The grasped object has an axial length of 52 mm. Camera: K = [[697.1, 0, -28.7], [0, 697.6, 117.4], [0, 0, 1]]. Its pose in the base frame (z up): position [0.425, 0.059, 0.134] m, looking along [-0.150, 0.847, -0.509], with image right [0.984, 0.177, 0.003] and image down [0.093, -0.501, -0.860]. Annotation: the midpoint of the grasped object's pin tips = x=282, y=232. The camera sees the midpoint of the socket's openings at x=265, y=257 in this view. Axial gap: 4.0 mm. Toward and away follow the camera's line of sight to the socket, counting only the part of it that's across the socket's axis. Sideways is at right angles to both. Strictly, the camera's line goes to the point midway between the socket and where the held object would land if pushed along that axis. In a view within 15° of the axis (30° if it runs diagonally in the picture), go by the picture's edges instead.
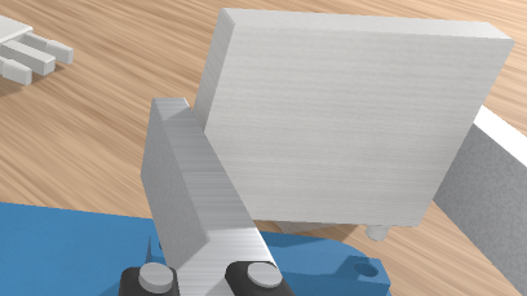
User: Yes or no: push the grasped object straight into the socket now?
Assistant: No. Swing the grasped object's tail end 4 deg left, pivoting on its leading end. Roll it 11 deg clockwise, as seen from its tail end. Shift the grasped object 2.0 mm left and 5.4 mm toward the camera. Then push it straight in.

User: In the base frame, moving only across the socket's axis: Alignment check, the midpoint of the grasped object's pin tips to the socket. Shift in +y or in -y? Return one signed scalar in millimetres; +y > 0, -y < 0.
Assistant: -4.4

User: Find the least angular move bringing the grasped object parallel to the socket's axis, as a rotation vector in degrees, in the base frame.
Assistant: [-1, -4, 0]

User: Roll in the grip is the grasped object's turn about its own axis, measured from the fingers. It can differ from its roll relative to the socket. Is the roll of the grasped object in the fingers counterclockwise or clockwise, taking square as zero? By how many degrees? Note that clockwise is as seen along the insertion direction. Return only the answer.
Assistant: 0 deg

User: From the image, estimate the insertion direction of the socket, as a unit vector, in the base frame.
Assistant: [0.00, 0.00, -1.00]

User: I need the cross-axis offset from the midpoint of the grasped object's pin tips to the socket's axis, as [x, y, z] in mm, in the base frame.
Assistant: [-3.7, -4.4, 0.0]

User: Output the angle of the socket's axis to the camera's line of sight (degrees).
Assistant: 52 deg

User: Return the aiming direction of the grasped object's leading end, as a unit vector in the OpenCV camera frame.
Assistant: [-0.06, 0.84, 0.53]

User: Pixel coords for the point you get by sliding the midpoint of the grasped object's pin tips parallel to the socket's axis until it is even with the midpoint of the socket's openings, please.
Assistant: x=278, y=246

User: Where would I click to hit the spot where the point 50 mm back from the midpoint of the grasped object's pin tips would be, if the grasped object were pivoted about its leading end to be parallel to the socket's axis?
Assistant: x=343, y=29

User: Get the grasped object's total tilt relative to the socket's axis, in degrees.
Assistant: 4 deg
